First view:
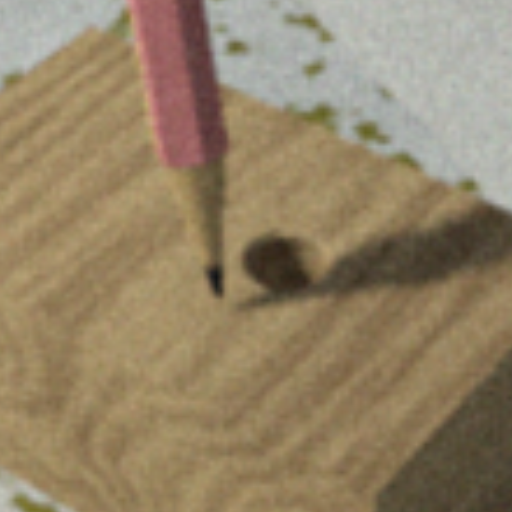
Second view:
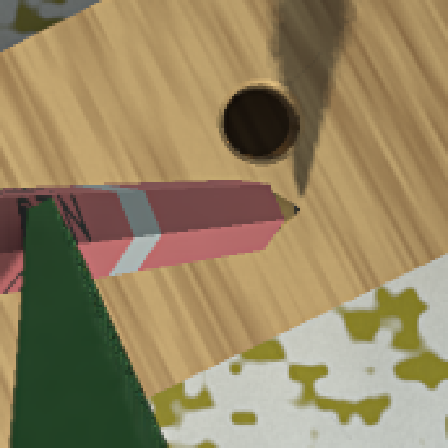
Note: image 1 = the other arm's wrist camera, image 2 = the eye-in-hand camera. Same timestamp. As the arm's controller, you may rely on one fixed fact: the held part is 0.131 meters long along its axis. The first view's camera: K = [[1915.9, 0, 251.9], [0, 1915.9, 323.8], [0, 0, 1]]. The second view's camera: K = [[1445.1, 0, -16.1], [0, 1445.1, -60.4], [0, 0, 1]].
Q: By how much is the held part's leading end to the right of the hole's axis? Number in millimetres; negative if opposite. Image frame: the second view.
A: 4.6

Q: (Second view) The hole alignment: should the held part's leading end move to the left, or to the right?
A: left

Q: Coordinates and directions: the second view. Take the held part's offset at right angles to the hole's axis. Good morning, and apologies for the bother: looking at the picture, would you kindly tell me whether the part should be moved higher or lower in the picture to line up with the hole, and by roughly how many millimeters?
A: Higher, by 12.6 mm

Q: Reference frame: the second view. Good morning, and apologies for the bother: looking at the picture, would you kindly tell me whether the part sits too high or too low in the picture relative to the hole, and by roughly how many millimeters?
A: Too low, by 12.6 mm

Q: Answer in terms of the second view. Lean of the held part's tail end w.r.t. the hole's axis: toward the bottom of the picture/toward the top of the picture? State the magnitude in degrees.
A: 1 deg up

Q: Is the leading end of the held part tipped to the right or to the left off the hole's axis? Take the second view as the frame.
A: right
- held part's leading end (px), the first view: (218, 297)
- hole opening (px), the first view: (287, 259)
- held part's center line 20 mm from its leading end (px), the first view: (193, 157)
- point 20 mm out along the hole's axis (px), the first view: (286, 144)
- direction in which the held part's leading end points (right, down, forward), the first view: [0.15, 0.90, 0.42]
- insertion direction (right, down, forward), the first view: [0.02, 0.72, 0.69]
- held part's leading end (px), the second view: (295, 209)
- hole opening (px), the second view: (261, 122)
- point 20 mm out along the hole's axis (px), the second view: (264, 121)
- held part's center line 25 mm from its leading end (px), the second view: (237, 215)
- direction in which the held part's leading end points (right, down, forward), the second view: [0.49, 0.13, 0.86]
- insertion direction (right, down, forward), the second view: [0.16, 0.13, 0.98]
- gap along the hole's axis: 2.1 mm
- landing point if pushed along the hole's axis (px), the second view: (295, 208)
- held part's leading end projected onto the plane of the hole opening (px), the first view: (218, 308)

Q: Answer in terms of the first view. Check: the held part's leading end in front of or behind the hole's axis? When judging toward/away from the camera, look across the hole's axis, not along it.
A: in front

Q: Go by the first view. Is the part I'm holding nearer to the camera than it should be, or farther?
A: It's nearer than it should be.

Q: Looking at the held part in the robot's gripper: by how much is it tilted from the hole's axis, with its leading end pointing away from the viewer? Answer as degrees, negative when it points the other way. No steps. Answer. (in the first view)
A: -19

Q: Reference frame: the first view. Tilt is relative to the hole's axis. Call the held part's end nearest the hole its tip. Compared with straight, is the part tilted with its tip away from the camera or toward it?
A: It's tilted with its tip toward the camera.
